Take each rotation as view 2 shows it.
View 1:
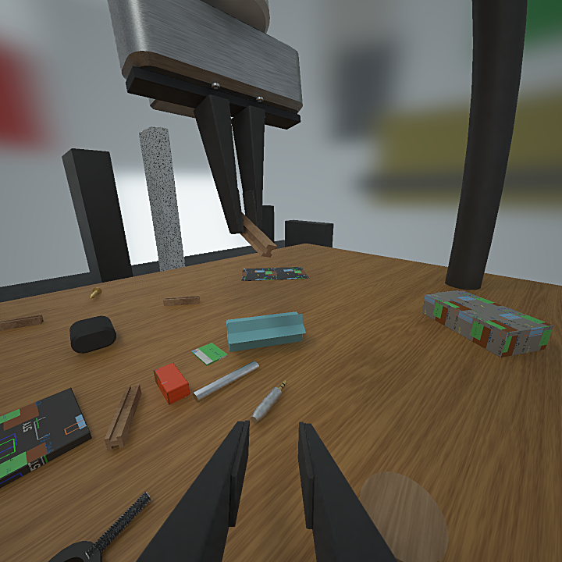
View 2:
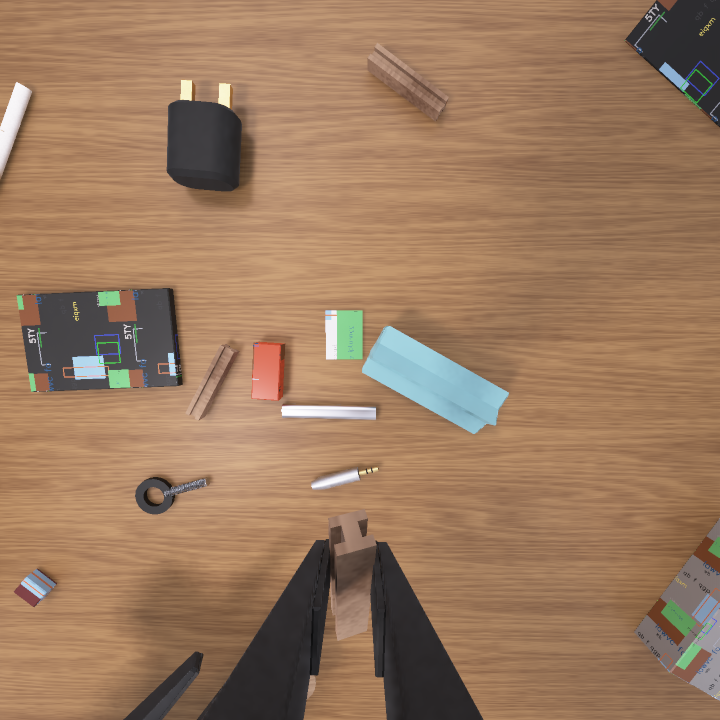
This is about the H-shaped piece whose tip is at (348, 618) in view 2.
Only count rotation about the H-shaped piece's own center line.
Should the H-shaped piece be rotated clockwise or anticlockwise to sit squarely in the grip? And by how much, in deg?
Clockwise, 17 degrees
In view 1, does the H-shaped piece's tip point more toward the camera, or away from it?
Toward
